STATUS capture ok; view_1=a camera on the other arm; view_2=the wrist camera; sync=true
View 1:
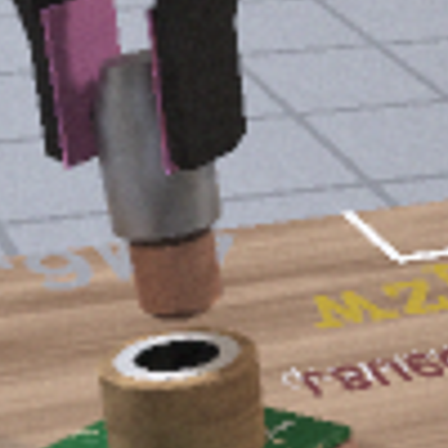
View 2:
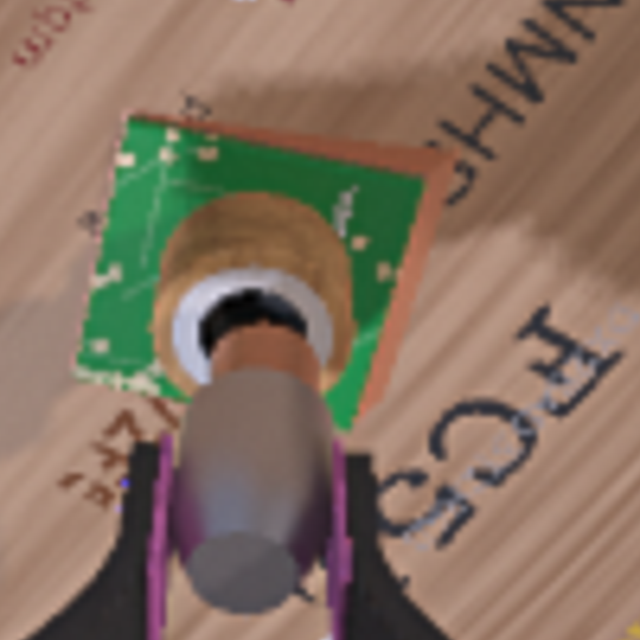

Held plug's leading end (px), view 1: (183, 310)
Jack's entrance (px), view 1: (176, 355)
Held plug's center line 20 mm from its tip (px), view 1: (160, 183)
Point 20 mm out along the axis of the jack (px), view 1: (160, 231)
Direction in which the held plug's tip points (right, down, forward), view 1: [0.15, 0.91, 0.38]
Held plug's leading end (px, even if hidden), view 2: (266, 362)
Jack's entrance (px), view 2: (252, 335)
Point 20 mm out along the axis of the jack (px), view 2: (249, 428)
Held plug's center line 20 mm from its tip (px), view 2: (255, 462)
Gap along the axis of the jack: 7 mm
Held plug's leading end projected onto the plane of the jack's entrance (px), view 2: (266, 330)
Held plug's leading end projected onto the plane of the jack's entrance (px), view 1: (188, 354)
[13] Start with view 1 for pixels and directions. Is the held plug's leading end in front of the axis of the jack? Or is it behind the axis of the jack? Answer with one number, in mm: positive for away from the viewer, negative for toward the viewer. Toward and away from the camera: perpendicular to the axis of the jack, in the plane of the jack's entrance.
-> 0
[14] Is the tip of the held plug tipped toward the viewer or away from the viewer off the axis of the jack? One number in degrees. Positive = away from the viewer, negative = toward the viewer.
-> -1
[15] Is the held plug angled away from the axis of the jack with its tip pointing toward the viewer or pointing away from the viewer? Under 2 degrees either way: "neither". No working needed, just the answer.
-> neither
